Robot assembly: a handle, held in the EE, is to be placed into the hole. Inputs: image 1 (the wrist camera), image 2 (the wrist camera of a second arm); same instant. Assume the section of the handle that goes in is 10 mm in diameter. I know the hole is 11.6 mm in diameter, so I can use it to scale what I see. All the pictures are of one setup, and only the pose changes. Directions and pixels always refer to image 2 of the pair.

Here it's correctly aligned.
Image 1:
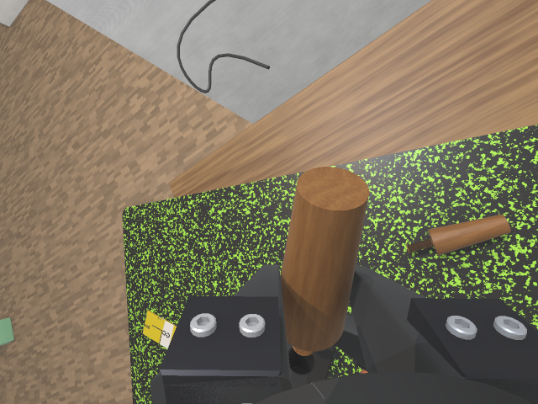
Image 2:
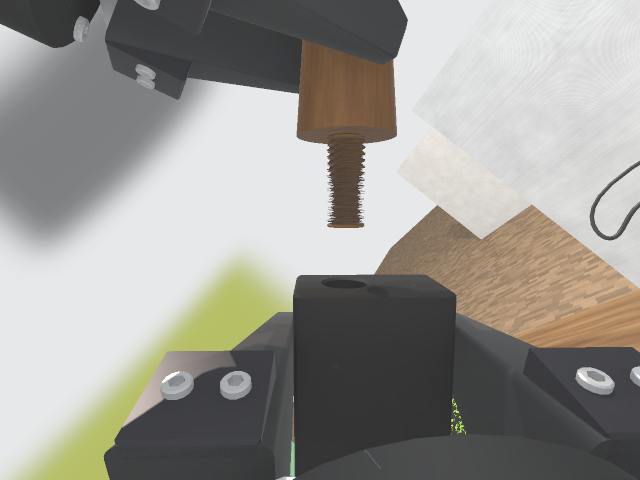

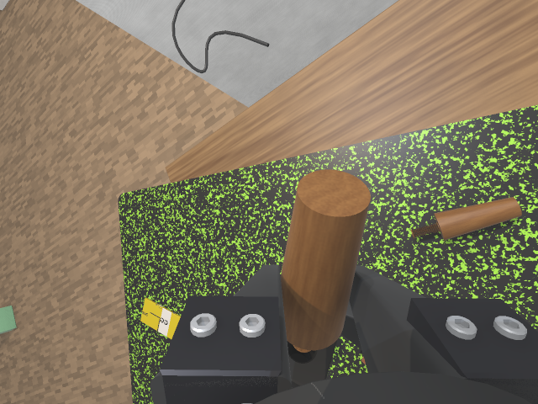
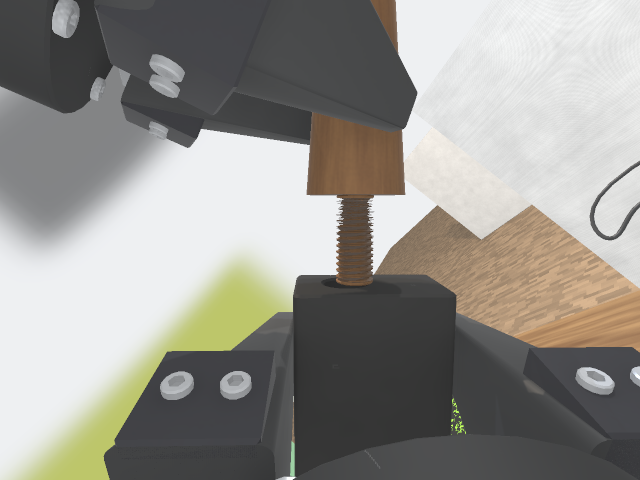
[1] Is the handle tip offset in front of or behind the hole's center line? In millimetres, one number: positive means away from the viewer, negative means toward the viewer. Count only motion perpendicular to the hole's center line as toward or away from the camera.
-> 0.4
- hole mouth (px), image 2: (345, 282)
